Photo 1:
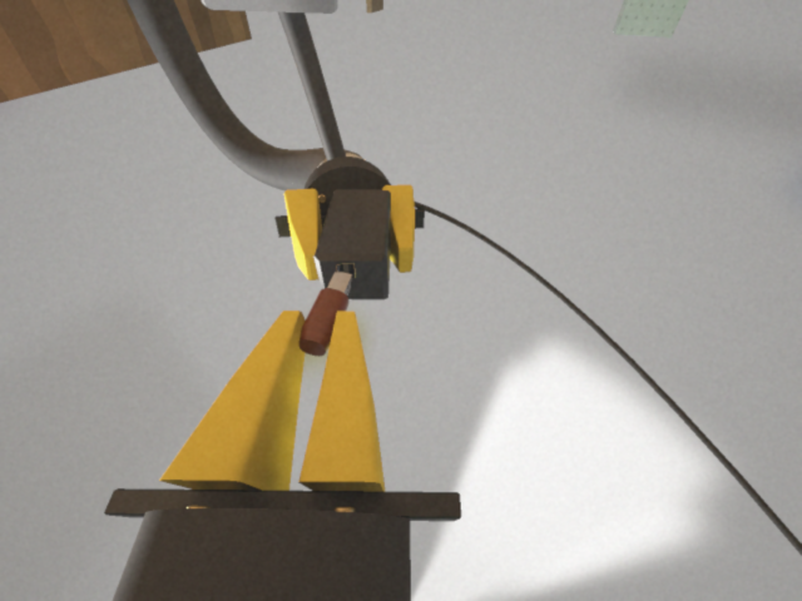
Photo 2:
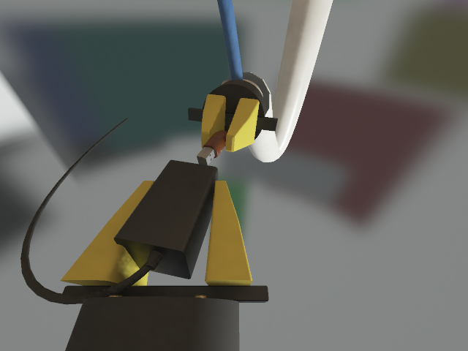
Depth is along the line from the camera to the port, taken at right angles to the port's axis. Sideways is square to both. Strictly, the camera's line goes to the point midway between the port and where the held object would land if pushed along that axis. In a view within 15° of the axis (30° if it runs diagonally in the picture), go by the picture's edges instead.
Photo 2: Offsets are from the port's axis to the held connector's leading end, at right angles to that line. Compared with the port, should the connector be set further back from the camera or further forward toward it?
Further back

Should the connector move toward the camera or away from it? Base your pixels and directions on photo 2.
away

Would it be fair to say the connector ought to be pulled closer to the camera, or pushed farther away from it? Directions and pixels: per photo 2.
pushed

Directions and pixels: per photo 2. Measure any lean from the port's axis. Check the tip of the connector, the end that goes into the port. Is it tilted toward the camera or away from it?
Away from it

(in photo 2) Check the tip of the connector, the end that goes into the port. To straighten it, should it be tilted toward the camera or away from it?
Toward the camera

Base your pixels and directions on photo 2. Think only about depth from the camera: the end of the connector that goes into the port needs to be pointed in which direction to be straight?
Toward the camera

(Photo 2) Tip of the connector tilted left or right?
Left
